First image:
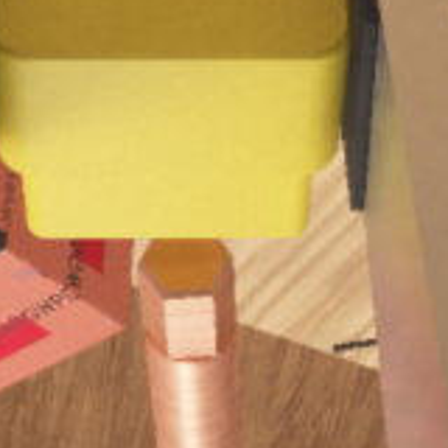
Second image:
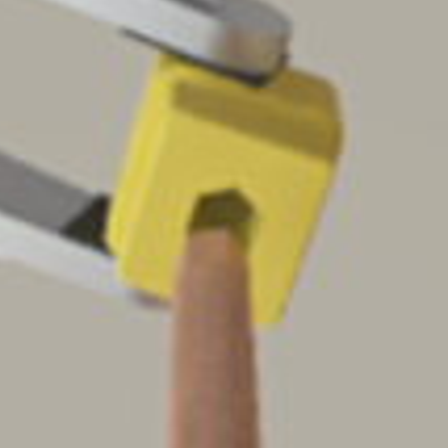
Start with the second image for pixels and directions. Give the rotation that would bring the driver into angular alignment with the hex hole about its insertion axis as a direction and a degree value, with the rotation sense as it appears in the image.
anticlockwise 3.7 deg
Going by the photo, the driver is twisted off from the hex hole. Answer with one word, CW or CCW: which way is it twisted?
CW
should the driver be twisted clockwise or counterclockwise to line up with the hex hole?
counterclockwise
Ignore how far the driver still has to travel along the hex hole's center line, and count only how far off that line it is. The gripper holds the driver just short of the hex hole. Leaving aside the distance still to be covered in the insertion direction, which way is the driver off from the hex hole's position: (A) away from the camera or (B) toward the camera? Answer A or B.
B
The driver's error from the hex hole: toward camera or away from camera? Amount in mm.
Toward camera, 2 mm.
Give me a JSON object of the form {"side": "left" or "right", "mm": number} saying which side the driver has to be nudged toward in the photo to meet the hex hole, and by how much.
{"side": "right", "mm": 1}
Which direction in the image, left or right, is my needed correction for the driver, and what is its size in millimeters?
Right, 1 mm
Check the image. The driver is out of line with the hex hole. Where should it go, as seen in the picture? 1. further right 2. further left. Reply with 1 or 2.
1
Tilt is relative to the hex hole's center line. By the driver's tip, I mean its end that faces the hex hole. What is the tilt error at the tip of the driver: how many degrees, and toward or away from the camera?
2.5° away from the camera
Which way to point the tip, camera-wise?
Toward the camera.
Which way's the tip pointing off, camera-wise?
Away from the camera.
